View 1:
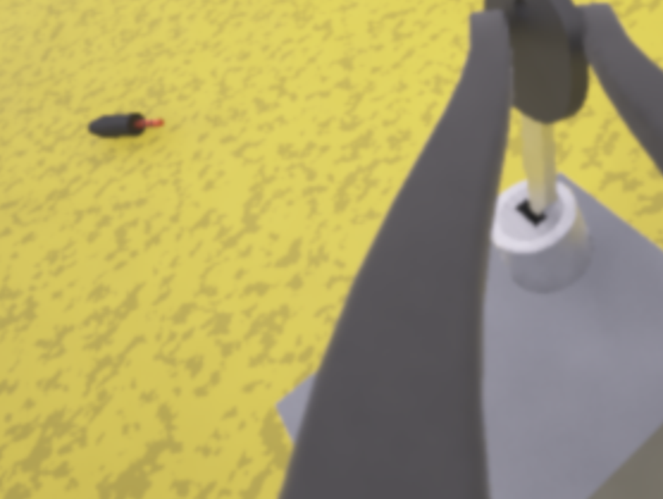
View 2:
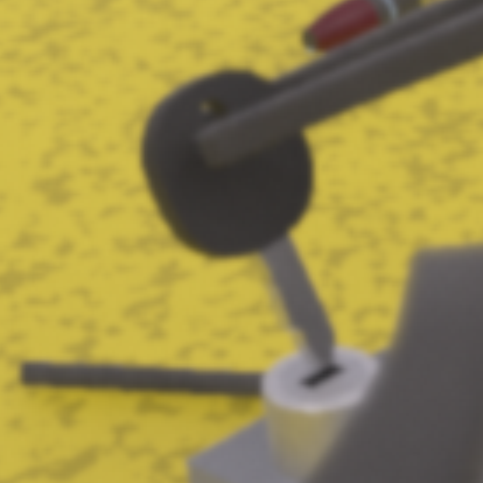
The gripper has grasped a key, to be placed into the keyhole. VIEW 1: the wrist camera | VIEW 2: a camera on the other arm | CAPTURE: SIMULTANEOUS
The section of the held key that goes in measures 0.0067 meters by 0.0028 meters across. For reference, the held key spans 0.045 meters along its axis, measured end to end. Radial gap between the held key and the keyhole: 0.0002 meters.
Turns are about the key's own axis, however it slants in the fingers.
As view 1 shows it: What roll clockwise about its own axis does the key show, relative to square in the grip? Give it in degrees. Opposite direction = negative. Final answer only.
-32

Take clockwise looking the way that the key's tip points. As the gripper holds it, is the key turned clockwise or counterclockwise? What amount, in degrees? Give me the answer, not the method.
Counterclockwise, 32°

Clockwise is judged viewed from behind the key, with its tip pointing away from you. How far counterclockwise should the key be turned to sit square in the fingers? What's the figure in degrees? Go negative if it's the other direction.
-32
